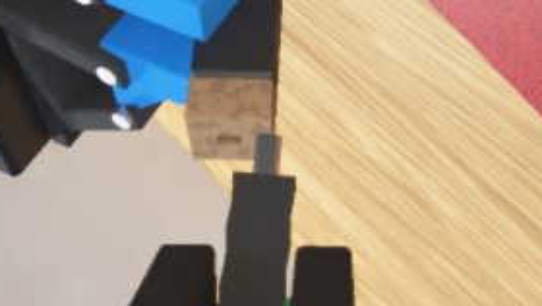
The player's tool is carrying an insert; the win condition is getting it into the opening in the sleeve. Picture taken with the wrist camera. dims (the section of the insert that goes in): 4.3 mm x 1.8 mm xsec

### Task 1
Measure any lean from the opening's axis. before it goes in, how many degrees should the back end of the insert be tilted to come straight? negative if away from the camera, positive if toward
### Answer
+13°
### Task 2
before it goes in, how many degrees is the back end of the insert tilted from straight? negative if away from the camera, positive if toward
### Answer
-13°
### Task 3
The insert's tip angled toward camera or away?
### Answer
toward
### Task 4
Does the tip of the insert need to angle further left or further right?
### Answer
Further left
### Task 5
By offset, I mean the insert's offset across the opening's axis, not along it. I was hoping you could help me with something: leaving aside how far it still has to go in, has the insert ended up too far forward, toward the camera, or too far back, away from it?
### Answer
forward
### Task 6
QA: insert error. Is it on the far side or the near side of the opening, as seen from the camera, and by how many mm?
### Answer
Near side, 14.4 mm
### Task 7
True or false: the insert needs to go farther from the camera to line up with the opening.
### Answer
True
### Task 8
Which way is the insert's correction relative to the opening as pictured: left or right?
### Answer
Left
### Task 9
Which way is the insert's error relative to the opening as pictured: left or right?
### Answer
Right
